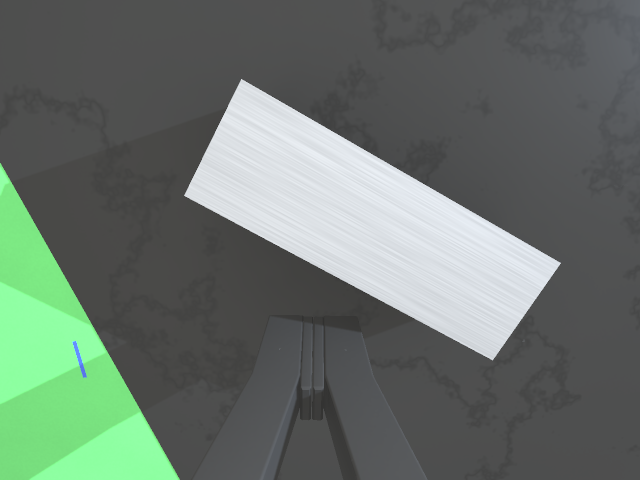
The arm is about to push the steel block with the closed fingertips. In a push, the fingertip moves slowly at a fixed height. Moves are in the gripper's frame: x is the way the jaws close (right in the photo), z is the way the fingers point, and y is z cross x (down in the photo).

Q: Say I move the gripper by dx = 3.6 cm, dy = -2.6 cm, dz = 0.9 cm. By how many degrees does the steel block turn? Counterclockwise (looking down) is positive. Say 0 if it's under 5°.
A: 36

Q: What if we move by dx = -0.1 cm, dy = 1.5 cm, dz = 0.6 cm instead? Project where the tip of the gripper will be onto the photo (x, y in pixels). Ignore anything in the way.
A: (310, 355)

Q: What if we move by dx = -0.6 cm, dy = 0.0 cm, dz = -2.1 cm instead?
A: (282, 398)

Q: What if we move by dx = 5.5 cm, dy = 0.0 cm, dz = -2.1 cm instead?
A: (567, 403)
